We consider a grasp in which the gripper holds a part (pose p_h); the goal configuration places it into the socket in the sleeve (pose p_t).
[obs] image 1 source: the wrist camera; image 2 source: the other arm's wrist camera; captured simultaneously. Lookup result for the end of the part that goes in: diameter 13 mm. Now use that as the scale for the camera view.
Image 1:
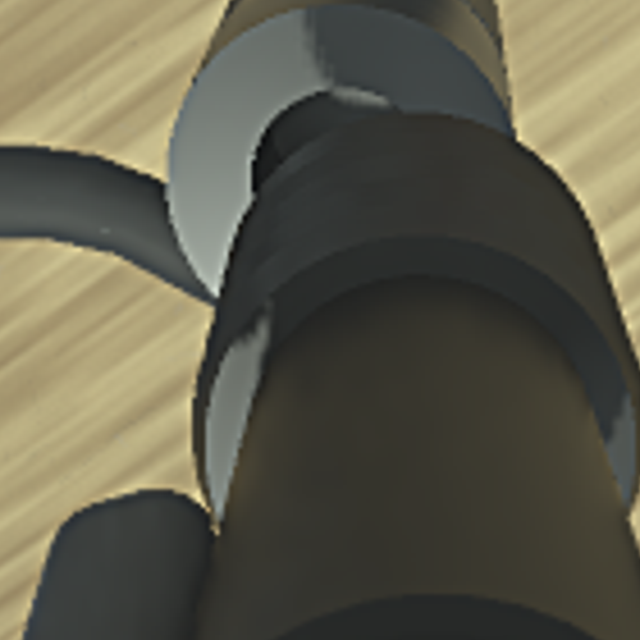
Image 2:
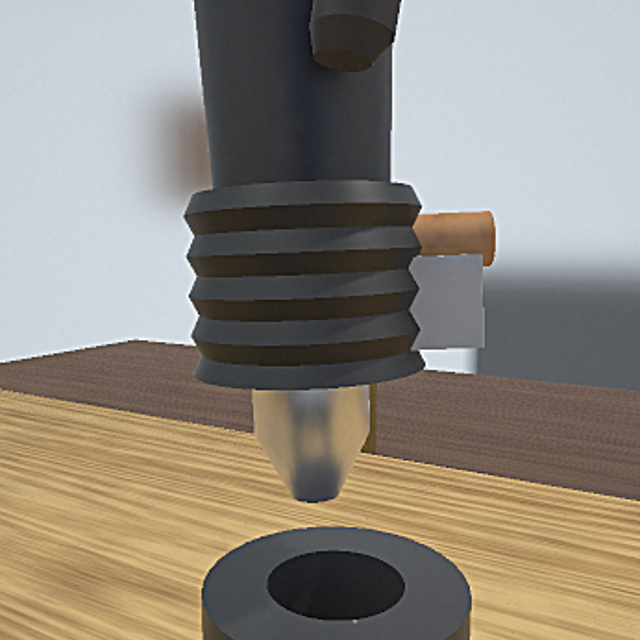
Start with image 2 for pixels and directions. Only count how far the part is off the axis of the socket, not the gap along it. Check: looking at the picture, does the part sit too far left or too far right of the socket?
Too far left
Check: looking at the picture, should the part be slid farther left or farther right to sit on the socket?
Farther right
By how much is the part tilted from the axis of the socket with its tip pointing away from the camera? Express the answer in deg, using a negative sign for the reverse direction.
0
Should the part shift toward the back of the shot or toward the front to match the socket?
Toward the front
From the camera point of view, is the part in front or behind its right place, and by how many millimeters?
Behind, 5 mm
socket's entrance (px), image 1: (343, 179)
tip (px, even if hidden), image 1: (412, 220)
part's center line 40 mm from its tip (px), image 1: (422, 513)
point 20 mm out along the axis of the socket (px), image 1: (326, 291)
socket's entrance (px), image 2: (335, 582)
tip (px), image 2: (315, 493)
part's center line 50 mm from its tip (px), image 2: (295, 32)
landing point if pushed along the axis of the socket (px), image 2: (315, 559)
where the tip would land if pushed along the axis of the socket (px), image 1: (413, 180)
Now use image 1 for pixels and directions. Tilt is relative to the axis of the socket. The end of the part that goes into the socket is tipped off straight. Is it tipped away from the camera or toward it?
away
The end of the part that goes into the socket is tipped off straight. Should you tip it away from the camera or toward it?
toward
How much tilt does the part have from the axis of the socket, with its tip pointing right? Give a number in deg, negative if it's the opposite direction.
-1
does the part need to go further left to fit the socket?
yes
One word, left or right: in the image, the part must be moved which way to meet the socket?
left
